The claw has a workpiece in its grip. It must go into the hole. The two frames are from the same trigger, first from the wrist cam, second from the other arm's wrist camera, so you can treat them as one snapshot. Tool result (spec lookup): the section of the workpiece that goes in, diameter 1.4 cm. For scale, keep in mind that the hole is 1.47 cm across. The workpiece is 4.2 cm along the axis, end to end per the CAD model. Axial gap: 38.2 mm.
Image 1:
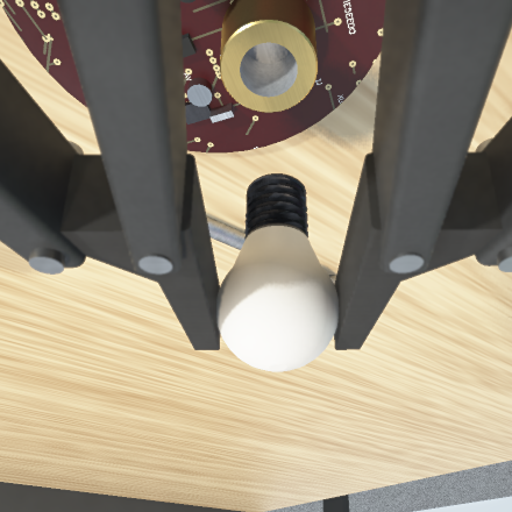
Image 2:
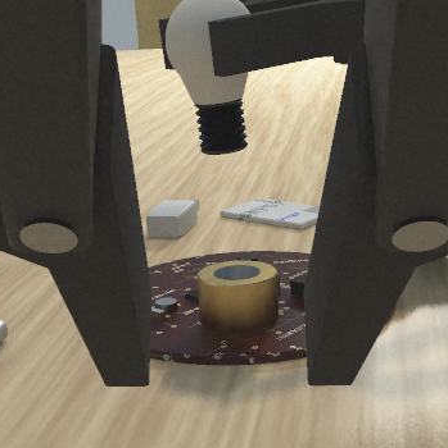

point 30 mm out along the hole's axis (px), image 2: (231, 175)
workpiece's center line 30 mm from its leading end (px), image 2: (211, 38)
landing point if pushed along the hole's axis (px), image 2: (231, 275)

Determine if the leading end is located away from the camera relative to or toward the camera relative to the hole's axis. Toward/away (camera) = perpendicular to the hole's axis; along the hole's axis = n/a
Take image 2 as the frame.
toward

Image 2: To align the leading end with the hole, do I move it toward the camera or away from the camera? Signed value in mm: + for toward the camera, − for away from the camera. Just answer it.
-3
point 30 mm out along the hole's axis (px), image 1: (268, 156)

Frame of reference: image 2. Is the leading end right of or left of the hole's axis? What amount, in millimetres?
left, 2 mm
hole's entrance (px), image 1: (268, 71)
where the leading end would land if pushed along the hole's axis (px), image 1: (275, 81)
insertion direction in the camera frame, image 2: [0.06, 0.90, 0.43]
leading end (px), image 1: (276, 192)

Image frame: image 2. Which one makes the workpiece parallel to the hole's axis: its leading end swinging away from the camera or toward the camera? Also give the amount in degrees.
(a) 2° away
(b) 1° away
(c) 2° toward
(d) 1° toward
c

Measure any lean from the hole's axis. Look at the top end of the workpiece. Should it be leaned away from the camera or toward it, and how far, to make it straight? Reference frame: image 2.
Away from the camera, 2 degrees
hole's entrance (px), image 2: (236, 272)
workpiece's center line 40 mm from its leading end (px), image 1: (277, 357)
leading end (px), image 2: (224, 149)

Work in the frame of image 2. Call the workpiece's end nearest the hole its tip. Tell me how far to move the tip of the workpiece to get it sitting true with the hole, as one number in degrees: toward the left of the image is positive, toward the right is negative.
4°

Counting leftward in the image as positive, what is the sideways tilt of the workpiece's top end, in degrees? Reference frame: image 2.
4°
